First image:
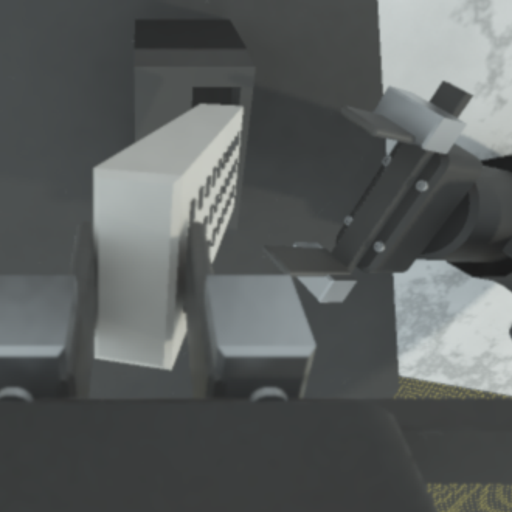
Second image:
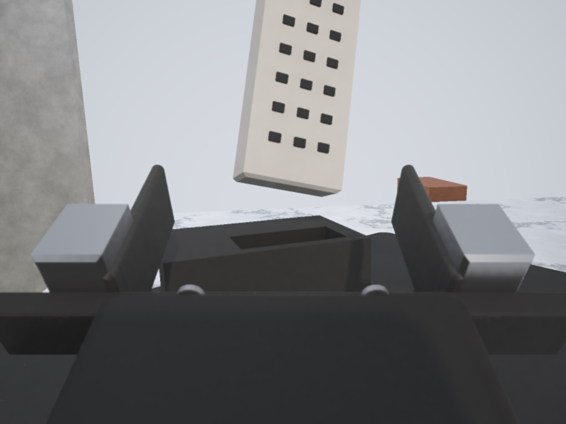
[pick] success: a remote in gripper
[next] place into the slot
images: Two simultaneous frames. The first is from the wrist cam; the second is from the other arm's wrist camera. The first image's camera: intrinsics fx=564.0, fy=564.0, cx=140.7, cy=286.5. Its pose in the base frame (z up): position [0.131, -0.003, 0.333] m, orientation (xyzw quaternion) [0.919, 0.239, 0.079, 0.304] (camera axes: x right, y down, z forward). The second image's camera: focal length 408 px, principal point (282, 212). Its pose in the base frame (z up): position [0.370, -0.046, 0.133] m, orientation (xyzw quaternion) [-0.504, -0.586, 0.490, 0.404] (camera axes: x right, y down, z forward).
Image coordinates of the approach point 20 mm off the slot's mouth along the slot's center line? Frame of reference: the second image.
(286, 189)
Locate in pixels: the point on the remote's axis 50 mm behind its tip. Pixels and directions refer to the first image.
(200, 181)
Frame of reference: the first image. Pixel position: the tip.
(217, 156)
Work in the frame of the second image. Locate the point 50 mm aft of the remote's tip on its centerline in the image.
(300, 71)
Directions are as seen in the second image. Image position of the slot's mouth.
(287, 236)
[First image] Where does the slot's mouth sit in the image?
(213, 137)
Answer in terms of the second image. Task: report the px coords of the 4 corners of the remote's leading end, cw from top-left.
(236, 182), (245, 176), (336, 193), (321, 197)
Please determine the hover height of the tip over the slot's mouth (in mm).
20.6 mm
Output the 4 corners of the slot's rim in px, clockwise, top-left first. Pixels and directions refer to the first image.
(192, 87), (241, 86), (231, 183), (187, 183)
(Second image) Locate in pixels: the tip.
(286, 187)
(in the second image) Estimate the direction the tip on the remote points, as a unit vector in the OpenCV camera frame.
[-0.11, 0.99, -0.12]
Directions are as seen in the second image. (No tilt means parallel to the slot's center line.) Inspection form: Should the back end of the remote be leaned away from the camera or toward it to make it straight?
The back end should be leaned 18° toward the camera.
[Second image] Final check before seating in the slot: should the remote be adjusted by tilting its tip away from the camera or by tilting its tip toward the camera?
It should be adjusted by tilting its tip 18° away from the camera.
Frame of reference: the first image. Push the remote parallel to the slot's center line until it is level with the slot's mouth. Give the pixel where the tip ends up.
(212, 137)
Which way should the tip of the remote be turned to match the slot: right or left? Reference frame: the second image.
Right
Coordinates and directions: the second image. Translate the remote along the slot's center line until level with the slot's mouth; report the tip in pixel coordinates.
(287, 236)
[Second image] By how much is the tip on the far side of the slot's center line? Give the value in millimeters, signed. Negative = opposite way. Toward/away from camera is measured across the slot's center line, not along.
0.1
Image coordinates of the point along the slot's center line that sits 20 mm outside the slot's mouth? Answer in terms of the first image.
(217, 156)
